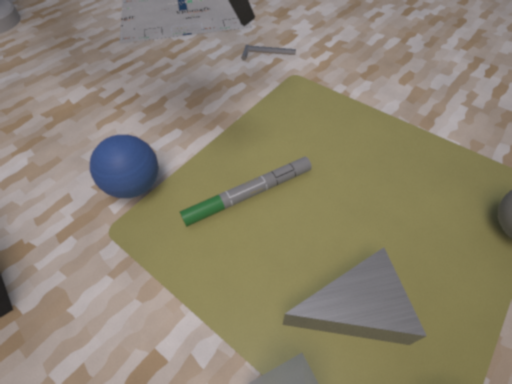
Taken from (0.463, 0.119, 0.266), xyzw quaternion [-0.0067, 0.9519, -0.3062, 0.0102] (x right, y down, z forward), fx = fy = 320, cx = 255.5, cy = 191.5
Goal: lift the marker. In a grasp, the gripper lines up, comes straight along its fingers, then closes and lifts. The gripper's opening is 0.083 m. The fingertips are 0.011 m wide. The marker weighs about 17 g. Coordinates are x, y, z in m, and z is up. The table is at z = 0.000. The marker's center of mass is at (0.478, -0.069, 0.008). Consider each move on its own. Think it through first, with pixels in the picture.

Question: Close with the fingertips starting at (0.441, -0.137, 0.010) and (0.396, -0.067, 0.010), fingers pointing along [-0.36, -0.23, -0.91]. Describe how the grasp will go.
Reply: Open fingertips: (283, 139) and (331, 191)
Their height above the table: 0.010 m
Way in: clear.
The fingers overlap it by 0.009 m from their tips.
Width at the pads: 0.015 m
Once gripped, the pads press on it about 5° from head-on.
Weight: about 17 g
Center of mass: (248, 189)
The pads can hold that.
Answer: It's held firmly, and lifts cleanly.

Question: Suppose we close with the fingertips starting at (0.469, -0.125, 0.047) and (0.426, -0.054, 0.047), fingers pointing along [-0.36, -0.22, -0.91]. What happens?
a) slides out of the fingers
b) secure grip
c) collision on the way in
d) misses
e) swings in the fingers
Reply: Open fingertips: (257, 121) and (305, 177)
Their height above the table: 0.047 m
Way in: clear.
Between the pads: nothing. They close 0.032 m short of it.
Answer: d

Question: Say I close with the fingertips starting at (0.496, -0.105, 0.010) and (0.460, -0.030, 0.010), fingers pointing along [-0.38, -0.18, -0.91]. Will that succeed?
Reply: Open fingertips: (231, 161) and (265, 223)
Their height above the table: 0.010 m
Way in: clear.
The fingers overlap it by 0.009 m from their tips.
Width at the pads: 0.015 m
Once gripped, the pads press on it about 10° from head-on.
Weight: about 17 g
Center of mass: (248, 189)
The pads can hold that.
Answer: Yes

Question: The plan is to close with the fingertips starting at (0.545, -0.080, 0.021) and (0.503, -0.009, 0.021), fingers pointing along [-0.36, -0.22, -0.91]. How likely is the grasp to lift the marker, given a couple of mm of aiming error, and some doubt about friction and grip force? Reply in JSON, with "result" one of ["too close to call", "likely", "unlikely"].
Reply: Open fingertips: (180, 172) and (216, 237)
Their height above the table: 0.021 m
Way in: clear.
Between the pads: nothing. They close 0.003 m short of it.
Answer: {"result": "unlikely"}

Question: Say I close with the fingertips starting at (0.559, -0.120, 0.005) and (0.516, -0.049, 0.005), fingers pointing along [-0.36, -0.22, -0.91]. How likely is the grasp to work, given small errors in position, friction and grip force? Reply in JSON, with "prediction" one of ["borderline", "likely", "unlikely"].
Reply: Open fingertips: (176, 153) and (207, 208)
Their height above the table: 0.005 m
Way in: a finger hits the marker at (197, 207).
Answer: {"prediction": "unlikely"}

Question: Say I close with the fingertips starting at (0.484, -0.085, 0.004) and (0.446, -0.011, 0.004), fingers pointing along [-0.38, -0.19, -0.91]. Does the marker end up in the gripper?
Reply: Open fingertips: (242, 179) and (281, 244)
Their height above the table: 0.004 m
Way in: clear.
The fingers overlap it by 0.015 m from their tips.
Width at the pads: 0.015 m
Once gripped, the pads press on it head-on.
Weight: about 17 g
Center of mass: (248, 189)
The pads can hold that.
Answer: Yes.

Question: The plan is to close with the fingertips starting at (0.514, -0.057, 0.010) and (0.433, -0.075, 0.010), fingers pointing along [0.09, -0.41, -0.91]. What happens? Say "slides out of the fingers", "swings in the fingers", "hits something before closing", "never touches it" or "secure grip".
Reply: Open fingertips: (210, 198) and (293, 183)
Their height above the table: 0.010 m
Way in: a finger hits the marker at (210, 201).
Answer: hits something before closing
